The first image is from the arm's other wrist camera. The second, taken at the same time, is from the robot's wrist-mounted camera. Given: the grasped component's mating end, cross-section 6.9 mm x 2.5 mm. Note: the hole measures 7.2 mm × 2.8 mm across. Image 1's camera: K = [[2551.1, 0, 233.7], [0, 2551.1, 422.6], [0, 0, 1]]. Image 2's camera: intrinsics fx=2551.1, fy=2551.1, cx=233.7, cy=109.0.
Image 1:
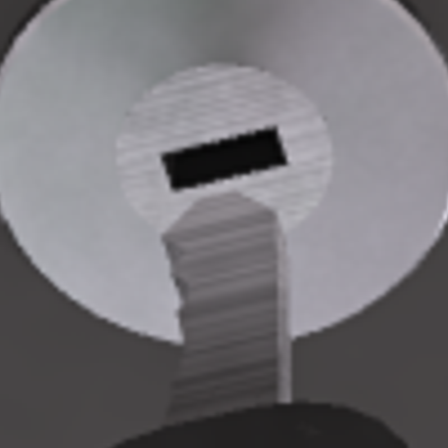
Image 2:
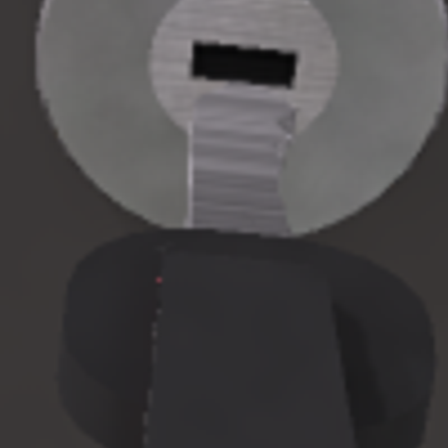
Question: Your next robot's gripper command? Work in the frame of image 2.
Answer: It's lined up and straight, so guide it straight in.

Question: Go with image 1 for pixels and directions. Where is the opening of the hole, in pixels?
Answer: [224, 159]

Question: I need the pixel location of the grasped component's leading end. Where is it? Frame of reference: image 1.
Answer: [223, 212]

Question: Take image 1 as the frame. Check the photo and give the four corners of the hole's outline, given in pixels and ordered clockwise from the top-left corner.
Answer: [159, 153], [276, 125], [288, 164], [173, 192]

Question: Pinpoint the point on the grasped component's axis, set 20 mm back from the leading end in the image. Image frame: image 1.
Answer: [221, 428]

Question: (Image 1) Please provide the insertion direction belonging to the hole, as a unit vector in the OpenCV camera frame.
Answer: [0.00, -0.62, 0.78]

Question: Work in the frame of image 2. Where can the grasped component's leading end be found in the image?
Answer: [244, 101]

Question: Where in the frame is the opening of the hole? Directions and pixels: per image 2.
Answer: [243, 64]

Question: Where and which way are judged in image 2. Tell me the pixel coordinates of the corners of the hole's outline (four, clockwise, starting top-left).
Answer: [193, 40], [298, 52], [293, 88], [189, 77]

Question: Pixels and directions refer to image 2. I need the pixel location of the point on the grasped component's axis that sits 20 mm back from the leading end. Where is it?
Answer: [245, 249]

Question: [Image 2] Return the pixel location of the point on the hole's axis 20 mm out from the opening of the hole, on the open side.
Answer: [244, 203]

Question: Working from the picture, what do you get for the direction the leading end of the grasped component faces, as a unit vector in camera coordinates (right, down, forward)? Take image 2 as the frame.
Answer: [0.00, -0.44, 0.90]

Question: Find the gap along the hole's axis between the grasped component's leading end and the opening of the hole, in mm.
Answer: 5.7 mm

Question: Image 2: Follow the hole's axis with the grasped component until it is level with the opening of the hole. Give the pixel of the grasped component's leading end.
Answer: [244, 65]

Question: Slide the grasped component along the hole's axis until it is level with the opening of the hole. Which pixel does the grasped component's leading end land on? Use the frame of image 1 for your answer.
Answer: [223, 159]

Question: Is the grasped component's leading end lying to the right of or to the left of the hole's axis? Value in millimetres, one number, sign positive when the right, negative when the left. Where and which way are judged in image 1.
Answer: 0.0
